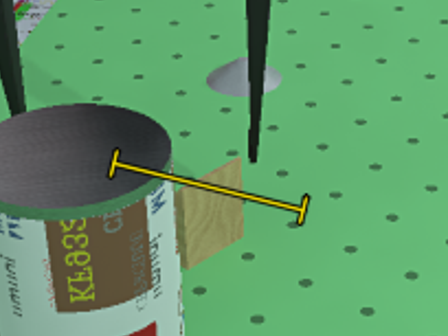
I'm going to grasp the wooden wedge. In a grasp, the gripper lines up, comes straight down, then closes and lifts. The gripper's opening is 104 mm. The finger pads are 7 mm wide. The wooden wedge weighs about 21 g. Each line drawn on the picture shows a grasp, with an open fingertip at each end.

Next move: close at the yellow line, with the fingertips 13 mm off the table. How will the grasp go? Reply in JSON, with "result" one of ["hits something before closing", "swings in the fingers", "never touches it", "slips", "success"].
{"result": "never touches it"}
